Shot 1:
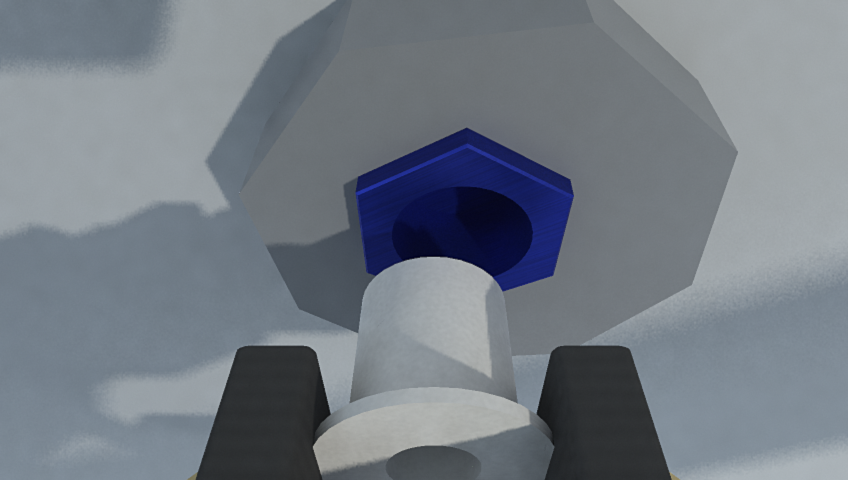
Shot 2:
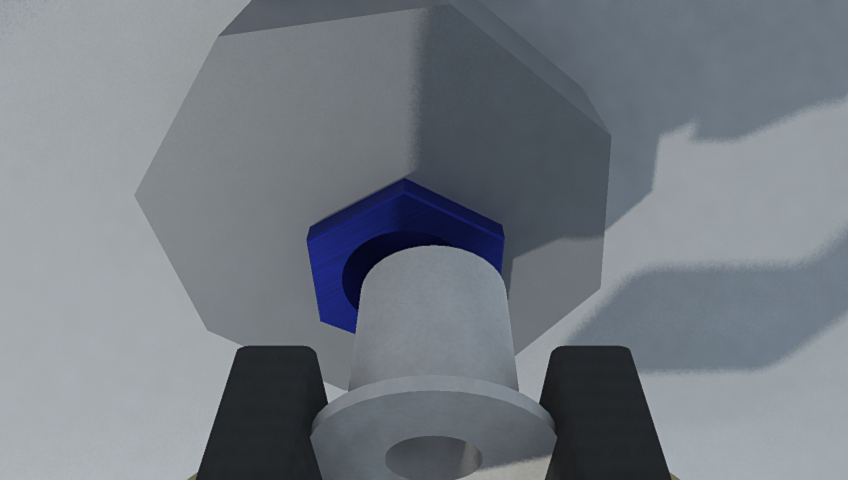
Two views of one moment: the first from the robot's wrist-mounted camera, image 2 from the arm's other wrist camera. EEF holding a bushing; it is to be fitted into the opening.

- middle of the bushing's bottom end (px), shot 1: (433, 307)
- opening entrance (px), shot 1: (461, 238)
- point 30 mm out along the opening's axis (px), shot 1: (465, 396)
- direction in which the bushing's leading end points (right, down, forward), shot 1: [0.00, -0.67, 0.74]
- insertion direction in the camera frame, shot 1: [0.02, -0.74, 0.67]
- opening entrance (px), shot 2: (407, 283)
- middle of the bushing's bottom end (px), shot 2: (433, 298)
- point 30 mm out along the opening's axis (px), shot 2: (403, 419)
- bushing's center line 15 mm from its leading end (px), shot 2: (433, 374)
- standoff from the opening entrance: 11 mm
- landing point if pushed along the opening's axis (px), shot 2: (432, 258)
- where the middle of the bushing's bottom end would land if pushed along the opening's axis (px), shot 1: (434, 260)

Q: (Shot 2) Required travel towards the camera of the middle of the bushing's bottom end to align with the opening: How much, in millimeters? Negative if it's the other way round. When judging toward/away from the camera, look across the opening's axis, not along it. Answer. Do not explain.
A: -6

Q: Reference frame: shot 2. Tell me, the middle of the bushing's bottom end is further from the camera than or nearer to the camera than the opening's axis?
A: nearer

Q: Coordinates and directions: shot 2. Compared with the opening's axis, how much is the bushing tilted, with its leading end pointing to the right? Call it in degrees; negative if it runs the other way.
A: 1

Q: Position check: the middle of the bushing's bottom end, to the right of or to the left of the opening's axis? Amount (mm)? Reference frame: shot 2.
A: 5 mm right

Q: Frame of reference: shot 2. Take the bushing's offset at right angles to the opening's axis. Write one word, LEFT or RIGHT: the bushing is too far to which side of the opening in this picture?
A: RIGHT

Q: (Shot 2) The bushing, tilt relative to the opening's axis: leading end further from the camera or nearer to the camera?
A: nearer
